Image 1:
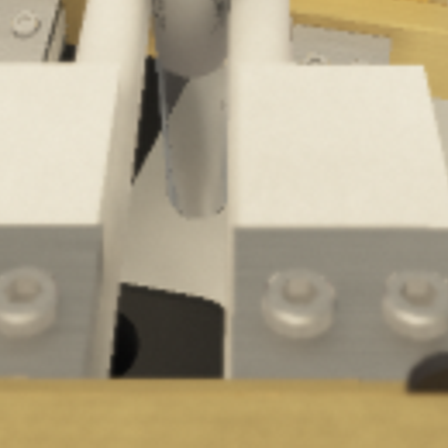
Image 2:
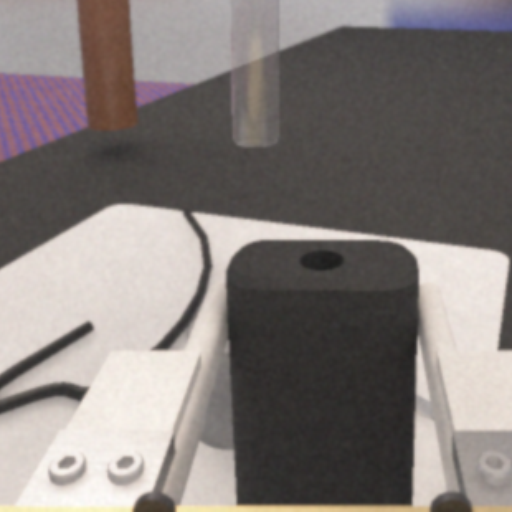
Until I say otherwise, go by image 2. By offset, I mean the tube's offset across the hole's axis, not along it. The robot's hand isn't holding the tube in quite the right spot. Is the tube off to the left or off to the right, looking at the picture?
It's off to the left.

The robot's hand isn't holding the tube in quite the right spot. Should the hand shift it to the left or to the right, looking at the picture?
It should shift it to the right.

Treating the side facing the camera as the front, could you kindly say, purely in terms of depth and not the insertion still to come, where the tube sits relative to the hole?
In front of it

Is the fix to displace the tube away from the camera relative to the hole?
Yes

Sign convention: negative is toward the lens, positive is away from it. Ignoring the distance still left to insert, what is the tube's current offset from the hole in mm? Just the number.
-10
